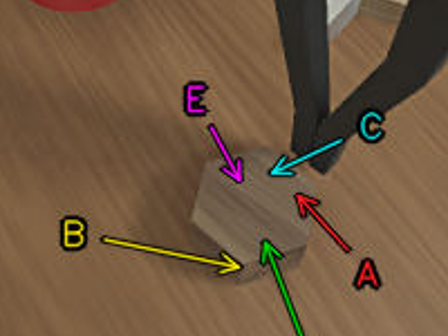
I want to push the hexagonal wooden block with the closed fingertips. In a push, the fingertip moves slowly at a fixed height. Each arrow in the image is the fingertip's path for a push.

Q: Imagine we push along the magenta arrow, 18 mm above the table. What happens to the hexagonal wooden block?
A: It slides along with almost no turn.
